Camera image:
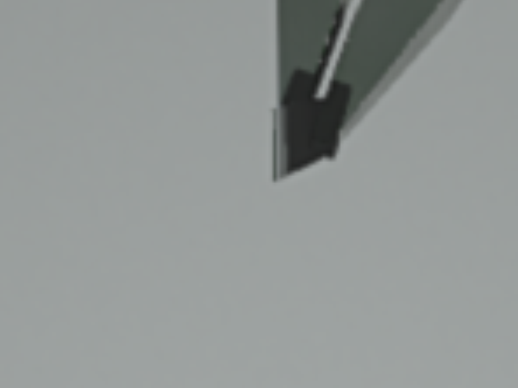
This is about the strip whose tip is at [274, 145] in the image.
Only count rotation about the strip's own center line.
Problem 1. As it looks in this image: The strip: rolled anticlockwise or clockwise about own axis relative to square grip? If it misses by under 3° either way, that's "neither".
anticlockwise
